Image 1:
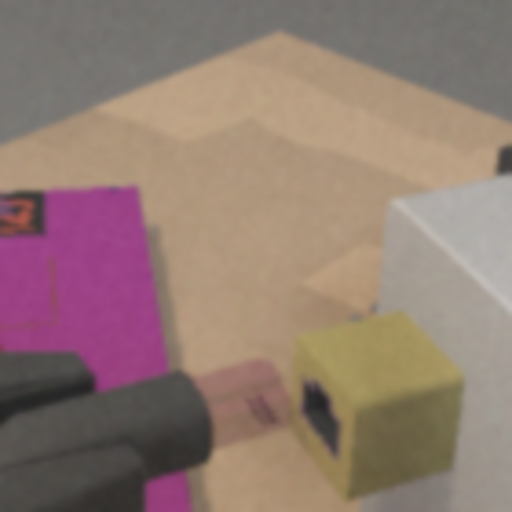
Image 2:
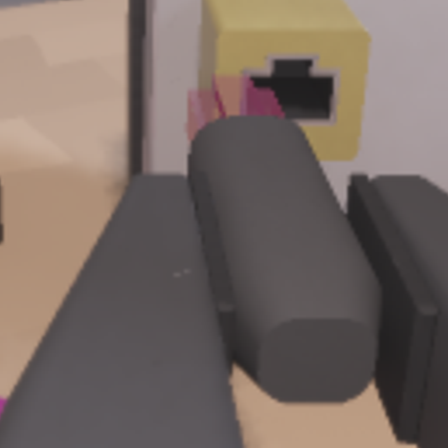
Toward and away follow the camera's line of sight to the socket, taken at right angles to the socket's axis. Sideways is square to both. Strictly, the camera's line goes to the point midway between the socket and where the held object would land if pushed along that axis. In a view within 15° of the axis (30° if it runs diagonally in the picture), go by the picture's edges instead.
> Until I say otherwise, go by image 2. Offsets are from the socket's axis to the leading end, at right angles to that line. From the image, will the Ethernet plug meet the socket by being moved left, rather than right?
No
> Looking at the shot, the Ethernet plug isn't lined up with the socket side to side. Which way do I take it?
Right
